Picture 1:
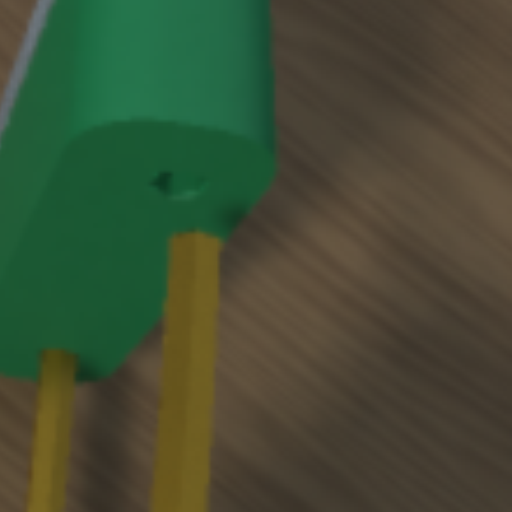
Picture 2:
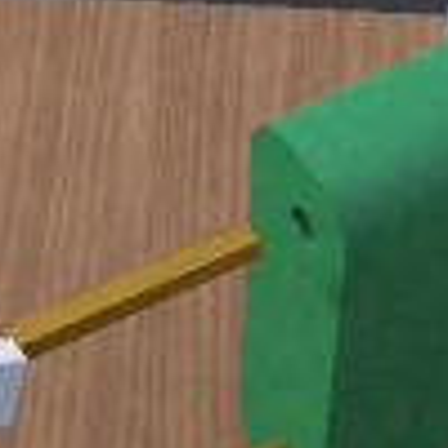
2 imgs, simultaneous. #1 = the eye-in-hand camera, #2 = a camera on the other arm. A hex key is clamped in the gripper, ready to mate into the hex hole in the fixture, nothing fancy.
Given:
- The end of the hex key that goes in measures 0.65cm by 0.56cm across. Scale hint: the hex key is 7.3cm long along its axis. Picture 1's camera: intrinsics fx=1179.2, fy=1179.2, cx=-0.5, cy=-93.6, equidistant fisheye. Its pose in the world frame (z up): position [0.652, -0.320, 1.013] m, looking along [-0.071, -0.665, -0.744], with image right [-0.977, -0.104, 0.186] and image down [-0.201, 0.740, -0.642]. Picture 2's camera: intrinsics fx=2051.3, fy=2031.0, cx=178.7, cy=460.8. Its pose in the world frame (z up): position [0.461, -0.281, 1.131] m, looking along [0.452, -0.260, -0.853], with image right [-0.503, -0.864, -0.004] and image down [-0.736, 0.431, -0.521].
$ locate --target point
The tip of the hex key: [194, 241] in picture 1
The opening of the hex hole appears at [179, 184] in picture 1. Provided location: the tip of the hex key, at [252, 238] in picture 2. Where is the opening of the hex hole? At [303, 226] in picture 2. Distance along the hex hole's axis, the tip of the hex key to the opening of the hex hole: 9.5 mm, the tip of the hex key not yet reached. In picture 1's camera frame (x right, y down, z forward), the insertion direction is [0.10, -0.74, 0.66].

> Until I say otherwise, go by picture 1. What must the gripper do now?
Turn the hex key 14.8 degrees clockwise, as seen from its back end. Shift the hex key 2 mm left and 4 mm away from the camera. Then slide it straight in.

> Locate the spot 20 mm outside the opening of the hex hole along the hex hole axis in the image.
[174, 337]

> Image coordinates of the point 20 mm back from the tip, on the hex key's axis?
[185, 404]

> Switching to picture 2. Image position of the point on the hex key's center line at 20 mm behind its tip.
[129, 292]

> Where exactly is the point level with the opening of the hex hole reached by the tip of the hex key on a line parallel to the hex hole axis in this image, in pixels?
[308, 212]

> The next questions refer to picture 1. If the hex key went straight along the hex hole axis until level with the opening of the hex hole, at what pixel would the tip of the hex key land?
[196, 169]
